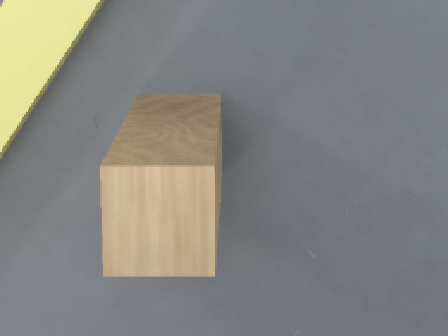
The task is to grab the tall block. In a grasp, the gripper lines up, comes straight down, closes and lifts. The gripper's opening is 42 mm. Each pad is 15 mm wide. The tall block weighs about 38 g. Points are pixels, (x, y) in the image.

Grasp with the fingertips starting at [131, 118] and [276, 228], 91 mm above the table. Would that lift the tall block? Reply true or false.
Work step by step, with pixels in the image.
Way in: clear.
Between the pads: nothing. They close 4 mm short of it.
Answer: false
